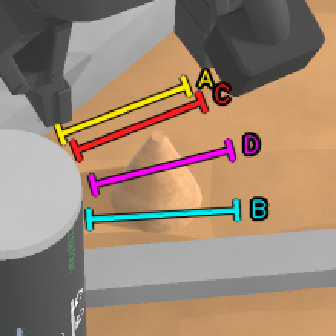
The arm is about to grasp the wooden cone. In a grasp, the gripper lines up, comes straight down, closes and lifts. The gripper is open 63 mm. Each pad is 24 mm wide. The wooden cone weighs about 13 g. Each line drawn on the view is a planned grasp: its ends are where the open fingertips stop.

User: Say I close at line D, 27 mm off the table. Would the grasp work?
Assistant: Yes
